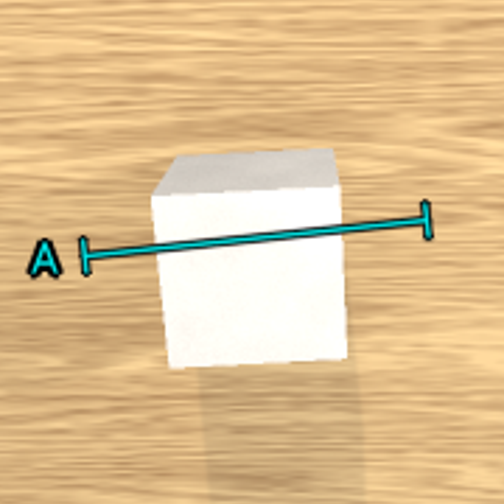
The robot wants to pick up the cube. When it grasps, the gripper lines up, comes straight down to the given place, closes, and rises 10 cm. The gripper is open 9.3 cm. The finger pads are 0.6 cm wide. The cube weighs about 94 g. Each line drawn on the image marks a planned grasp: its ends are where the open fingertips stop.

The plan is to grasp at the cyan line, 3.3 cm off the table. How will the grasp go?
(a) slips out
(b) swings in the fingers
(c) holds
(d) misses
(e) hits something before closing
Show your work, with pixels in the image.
Open fingertips: (84, 256) and (426, 220)
Way in: clear.
The fingers overlap it by 1.4 cm from their tips.
Width at the pads: 4.7 cm
Once gripped, the pads press on it head-on.
Weight: about 94 g
Center of mass: (256, 250), 0.7 cm horizontally from the middle of where it's gripped
The pads can hold that.
Answer: c
